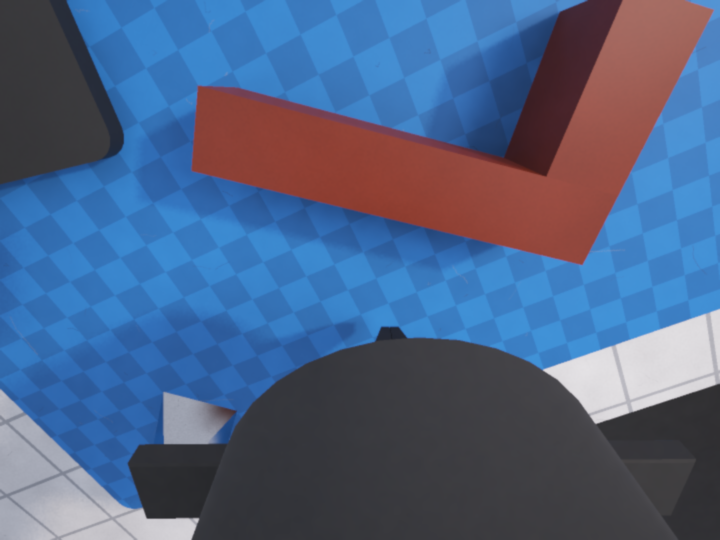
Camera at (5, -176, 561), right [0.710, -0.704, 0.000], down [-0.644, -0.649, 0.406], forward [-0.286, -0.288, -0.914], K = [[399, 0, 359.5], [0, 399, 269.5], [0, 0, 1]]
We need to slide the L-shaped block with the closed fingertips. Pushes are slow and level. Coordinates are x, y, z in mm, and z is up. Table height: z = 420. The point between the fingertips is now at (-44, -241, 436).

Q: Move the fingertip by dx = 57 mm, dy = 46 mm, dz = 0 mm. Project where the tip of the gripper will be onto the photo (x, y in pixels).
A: (424, 119)

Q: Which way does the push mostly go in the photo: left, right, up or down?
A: up

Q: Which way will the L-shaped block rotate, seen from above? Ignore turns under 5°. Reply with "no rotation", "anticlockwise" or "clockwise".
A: clockwise

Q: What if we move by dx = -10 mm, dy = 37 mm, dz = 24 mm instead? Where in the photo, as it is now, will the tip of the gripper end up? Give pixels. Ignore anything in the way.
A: (284, 319)

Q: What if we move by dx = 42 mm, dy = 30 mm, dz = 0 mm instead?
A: (422, 195)
